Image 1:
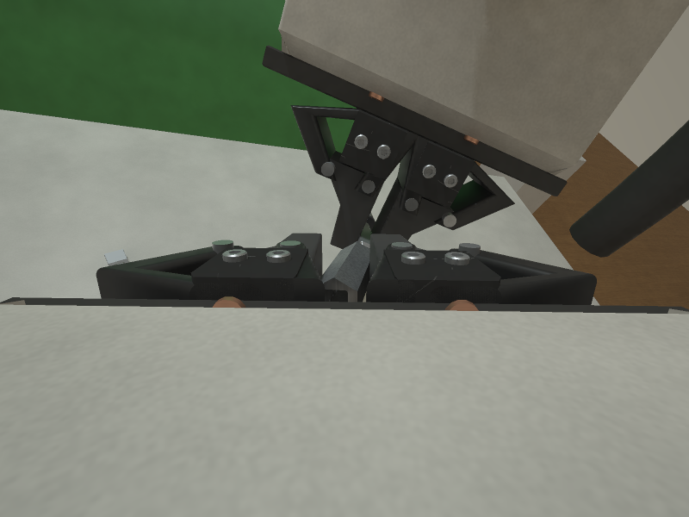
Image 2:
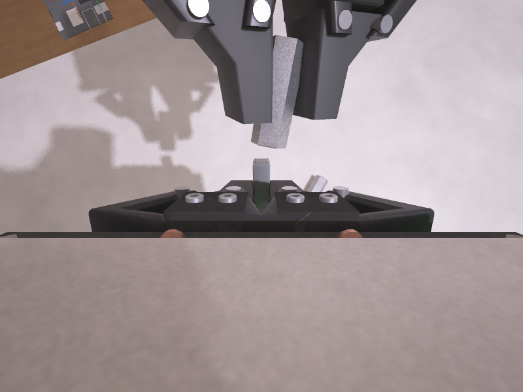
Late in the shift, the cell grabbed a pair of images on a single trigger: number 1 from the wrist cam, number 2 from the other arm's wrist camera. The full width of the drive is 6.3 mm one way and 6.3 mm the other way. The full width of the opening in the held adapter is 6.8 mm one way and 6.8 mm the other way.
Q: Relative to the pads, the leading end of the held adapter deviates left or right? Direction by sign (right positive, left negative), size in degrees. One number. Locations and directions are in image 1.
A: 11

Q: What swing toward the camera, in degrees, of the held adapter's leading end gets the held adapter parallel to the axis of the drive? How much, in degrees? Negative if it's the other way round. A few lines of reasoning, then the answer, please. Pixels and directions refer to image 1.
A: Leading end at (357, 259)
30 mm back along its center line: (337, 296)
If it were straight, that would be at (361, 293)
The difference has a component of 0.1 px away from the camera
At about 3.63 px/mm, that's 0.1 / 3.63 = 0.0 mm
Its tail end leans asin(0.0 / 30) = 0° that way
So: 0

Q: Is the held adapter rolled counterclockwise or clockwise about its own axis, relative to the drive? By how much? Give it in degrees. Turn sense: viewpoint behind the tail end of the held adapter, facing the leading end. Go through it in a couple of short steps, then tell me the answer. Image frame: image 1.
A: Across its leading end, its midline runs from (341, 258) to (374, 260)
Matched to the drive, that would run from (342, 252) to (372, 266)
So it's rolled about 24° counterclockwise
So: counterclockwise, 24°
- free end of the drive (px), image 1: (365, 252)
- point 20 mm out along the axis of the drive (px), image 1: (369, 270)
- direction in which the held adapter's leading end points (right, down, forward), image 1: [0.21, -0.31, 0.93]
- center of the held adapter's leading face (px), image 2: (268, 145)
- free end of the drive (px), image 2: (261, 160)
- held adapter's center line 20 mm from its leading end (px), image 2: (278, 86)
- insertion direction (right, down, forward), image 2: [0.00, 0.90, 0.43]
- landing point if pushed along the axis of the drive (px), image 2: (268, 158)
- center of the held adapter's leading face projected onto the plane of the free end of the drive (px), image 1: (357, 255)
